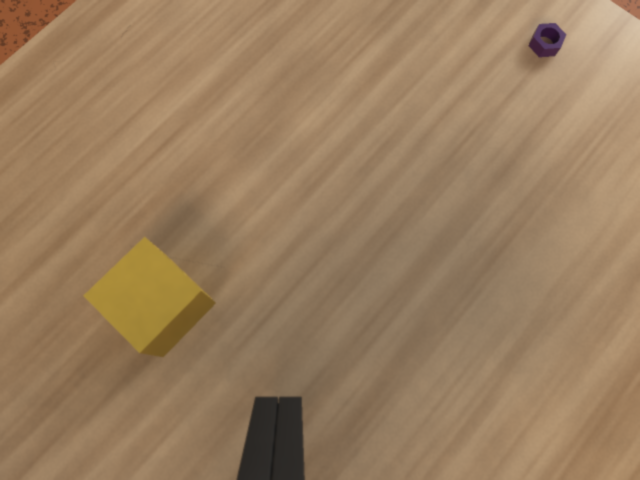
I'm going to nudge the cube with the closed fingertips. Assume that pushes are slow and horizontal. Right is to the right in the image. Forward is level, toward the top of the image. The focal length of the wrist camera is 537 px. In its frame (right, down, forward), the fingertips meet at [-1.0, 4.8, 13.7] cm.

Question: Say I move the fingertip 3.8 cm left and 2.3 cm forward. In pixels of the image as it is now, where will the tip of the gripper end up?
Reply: [137, 333]

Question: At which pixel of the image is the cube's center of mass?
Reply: [154, 299]

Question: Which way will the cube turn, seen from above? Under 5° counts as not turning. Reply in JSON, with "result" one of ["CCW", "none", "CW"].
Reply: {"result": "CW"}
